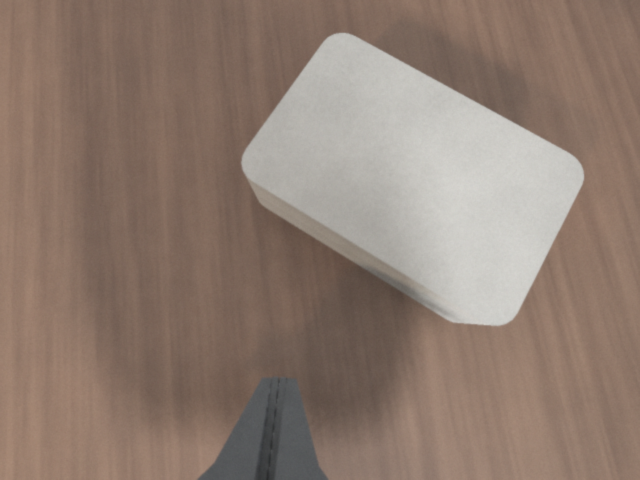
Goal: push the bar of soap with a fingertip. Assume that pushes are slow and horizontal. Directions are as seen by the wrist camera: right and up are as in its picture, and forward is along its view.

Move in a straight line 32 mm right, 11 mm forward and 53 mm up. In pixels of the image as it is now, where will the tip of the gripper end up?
[380, 213]

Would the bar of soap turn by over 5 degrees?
No.

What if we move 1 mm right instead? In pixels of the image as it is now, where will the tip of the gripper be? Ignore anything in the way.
[284, 388]

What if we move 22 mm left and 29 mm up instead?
[207, 291]

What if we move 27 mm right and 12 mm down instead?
[368, 427]
